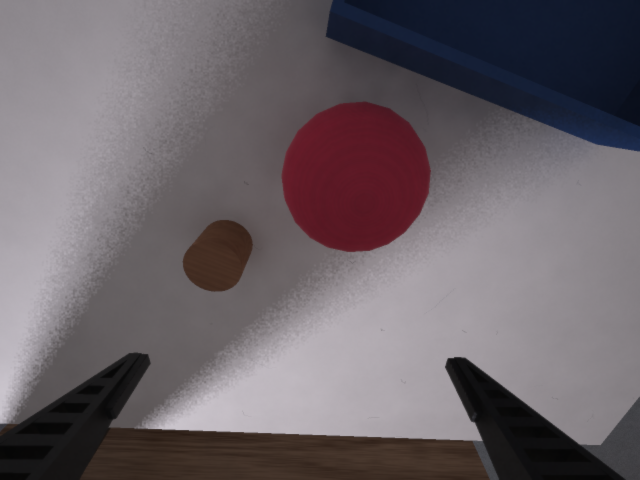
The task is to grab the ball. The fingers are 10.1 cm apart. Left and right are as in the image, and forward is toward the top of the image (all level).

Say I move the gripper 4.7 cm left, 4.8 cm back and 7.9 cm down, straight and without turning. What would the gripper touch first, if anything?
Nothing

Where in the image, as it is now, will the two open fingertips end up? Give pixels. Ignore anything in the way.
(157, 316) and (313, 319)

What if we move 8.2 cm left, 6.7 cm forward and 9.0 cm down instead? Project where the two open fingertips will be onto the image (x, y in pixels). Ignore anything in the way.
(43, 123) and (242, 130)

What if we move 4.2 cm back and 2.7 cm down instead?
(200, 376) and (408, 379)

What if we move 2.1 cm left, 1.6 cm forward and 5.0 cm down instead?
(151, 248) and (366, 252)

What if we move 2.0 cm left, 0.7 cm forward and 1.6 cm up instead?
(43, 384) and (402, 388)

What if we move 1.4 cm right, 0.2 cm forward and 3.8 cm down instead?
(223, 288) and (445, 292)

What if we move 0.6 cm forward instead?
(145, 344) and (448, 349)

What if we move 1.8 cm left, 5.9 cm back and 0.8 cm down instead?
(150, 440) and (374, 442)

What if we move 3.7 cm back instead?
(173, 426) and (428, 428)
